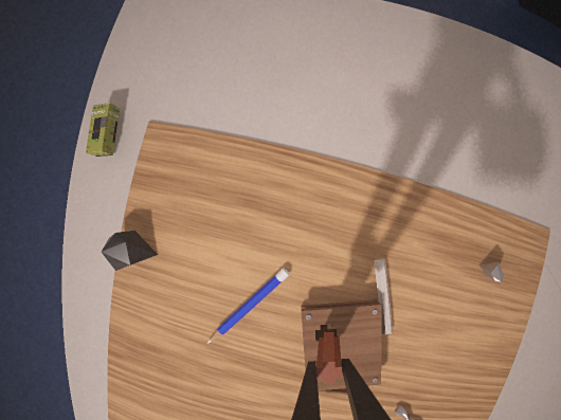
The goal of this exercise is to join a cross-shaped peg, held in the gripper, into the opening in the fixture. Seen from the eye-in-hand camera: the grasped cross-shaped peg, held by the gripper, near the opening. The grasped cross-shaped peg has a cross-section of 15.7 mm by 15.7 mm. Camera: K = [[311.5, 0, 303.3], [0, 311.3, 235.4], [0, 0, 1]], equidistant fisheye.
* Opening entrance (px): (326, 334)
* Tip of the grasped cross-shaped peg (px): (329, 341)
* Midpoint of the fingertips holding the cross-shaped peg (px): (328, 364)
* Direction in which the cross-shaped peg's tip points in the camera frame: [0.08, -0.04, 1.00]
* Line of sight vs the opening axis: 21°
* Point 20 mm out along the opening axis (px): (328, 344)
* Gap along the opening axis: 7 mm
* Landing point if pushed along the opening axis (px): (328, 338)
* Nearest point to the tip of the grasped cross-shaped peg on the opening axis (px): (327, 338)
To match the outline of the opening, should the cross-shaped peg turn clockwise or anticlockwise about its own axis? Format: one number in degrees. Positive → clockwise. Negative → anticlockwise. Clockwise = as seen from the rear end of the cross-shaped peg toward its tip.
0
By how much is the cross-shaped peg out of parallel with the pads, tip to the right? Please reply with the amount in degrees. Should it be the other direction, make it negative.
5
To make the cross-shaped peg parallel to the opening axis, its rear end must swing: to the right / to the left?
Right
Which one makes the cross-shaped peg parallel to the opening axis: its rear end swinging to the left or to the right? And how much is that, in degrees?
Right, 4°
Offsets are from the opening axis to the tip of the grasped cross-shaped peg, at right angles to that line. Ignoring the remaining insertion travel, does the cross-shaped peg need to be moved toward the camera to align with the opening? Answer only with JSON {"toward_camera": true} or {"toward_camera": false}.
{"toward_camera": true}
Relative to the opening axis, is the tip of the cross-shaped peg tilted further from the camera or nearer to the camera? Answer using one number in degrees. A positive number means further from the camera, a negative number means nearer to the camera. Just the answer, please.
1
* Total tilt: 5°
